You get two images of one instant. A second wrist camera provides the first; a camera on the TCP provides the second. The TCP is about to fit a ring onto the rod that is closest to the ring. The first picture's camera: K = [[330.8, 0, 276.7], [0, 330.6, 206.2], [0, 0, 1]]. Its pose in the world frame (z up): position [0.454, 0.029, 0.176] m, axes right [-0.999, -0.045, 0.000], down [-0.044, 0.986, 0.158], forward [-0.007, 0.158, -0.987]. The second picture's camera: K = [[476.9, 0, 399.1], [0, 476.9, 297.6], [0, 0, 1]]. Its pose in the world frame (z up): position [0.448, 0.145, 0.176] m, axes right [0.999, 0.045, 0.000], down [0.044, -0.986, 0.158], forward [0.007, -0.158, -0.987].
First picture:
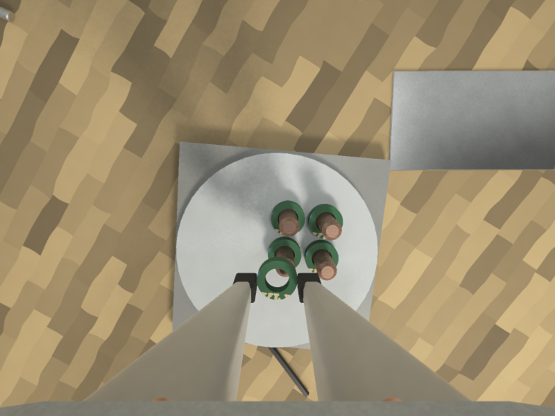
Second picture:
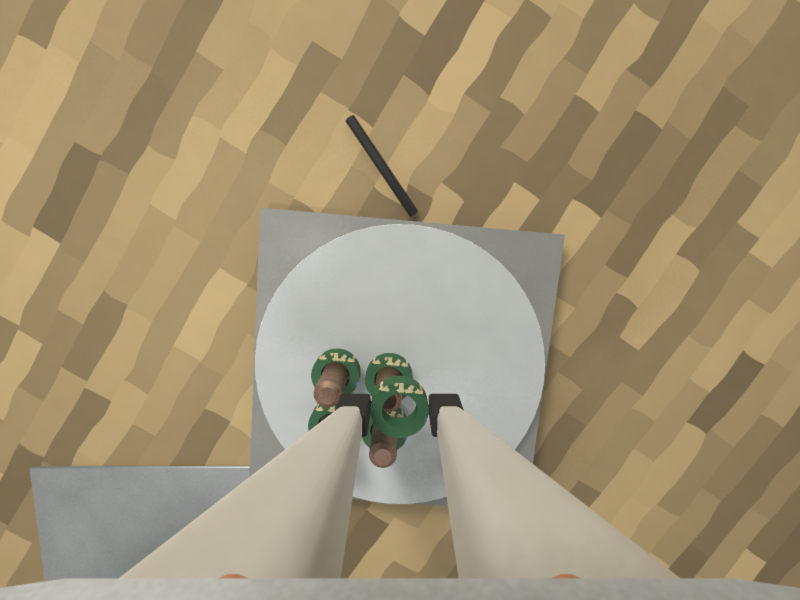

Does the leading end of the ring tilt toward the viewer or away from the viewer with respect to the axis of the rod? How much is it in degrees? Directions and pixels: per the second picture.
toward, 2 degrees

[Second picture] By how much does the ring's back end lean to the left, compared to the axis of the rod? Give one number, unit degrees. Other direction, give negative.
-1

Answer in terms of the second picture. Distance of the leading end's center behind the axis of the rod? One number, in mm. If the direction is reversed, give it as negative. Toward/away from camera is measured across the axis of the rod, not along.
-2

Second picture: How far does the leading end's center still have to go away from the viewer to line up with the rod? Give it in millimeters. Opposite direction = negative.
2

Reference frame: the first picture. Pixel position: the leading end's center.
[277, 275]

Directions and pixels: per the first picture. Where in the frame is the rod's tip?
[285, 268]

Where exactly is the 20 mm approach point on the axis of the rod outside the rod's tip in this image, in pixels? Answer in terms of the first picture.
[286, 284]

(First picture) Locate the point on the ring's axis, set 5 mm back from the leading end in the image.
[277, 279]

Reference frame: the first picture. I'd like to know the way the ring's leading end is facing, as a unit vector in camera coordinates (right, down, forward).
[0.01, -0.12, 0.99]

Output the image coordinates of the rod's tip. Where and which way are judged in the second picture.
[387, 400]

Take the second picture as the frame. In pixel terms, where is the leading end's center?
[399, 402]

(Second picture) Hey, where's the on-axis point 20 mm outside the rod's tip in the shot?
[385, 425]

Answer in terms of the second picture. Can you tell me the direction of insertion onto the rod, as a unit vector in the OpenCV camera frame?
[0.00, -0.16, 0.99]

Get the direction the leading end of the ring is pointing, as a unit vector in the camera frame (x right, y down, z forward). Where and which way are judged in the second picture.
[-0.01, -0.19, 0.98]

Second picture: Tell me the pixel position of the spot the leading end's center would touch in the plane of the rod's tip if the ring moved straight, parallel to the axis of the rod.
[399, 396]

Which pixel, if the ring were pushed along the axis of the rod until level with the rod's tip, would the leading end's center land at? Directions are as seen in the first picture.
[277, 271]

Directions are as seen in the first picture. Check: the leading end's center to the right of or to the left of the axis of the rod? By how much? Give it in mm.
left, 4 mm
